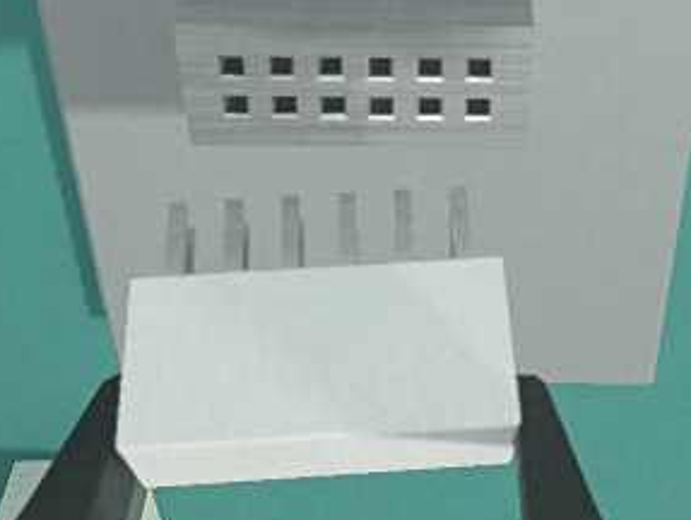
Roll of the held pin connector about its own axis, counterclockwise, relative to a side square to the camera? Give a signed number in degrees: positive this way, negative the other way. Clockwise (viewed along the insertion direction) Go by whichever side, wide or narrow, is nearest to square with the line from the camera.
+3
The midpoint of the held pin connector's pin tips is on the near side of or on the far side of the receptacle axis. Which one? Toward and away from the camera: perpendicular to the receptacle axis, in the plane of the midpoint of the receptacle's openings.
Far side
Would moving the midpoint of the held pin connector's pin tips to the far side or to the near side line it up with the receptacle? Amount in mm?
Near side, 2 mm
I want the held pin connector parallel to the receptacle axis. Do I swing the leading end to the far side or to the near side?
Far side
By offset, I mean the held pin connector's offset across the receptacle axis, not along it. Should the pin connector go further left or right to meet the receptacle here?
right
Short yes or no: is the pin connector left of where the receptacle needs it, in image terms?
Yes
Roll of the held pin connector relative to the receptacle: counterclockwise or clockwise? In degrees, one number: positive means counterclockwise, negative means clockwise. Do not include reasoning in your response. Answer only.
0
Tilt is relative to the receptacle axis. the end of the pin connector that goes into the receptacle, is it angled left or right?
left
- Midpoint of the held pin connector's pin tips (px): (320, 210)
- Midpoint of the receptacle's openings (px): (355, 88)
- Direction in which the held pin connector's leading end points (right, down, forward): [-0.07, -0.80, 0.59]
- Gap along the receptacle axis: 16 mm
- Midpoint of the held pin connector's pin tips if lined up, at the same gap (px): (344, 192)
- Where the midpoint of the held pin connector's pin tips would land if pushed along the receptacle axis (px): (334, 105)
